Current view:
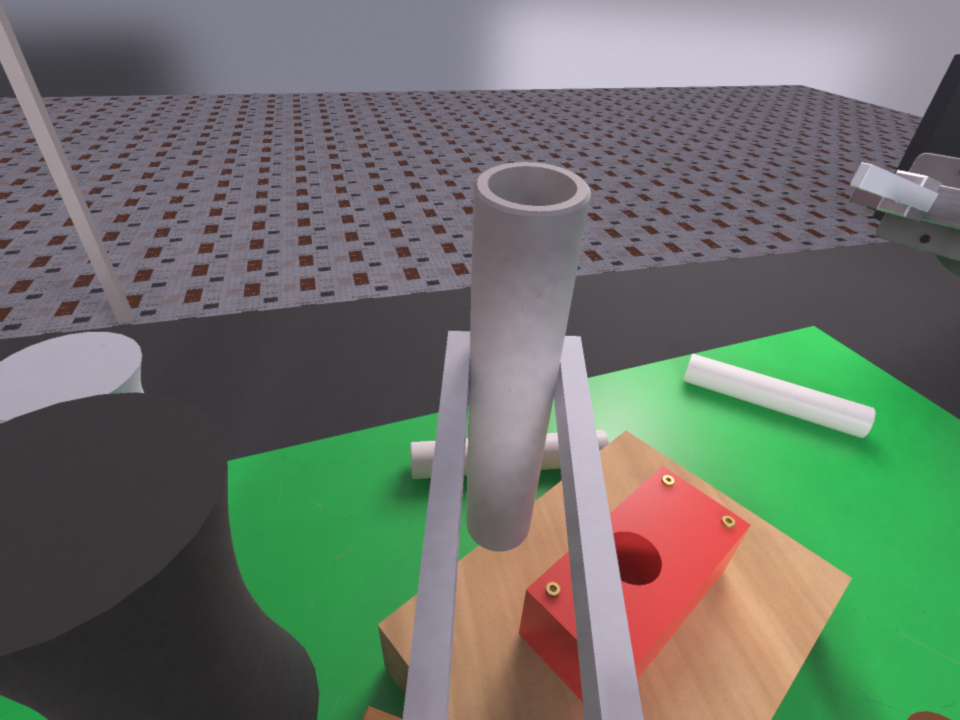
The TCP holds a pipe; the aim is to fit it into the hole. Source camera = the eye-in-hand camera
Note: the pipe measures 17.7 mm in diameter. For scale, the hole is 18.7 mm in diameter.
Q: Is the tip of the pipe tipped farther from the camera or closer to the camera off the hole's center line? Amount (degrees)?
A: 6° farther
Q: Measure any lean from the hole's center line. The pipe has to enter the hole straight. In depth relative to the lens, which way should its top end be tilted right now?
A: Away from the lens
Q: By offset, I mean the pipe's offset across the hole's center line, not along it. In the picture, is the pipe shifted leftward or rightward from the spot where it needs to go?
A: It's shifted leftward.
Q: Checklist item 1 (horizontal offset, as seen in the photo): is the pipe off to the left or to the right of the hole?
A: Left
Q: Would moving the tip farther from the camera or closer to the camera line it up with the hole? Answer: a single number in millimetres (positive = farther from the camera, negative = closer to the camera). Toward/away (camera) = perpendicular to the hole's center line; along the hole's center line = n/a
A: 18.3
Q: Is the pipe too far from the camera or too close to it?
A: Too close to the camera, by 18.3 mm.
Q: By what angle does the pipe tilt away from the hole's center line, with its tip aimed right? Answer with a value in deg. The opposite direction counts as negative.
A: -1
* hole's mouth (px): (631, 557)
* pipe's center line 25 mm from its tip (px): (503, 467)
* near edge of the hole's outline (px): (627, 583)
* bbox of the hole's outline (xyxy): [601, 531, 661, 585]
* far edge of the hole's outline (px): (634, 532)
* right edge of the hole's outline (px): (661, 566)
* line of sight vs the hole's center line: 36°
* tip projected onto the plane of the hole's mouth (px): (493, 567)
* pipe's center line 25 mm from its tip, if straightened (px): (504, 459)
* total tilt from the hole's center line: 6°
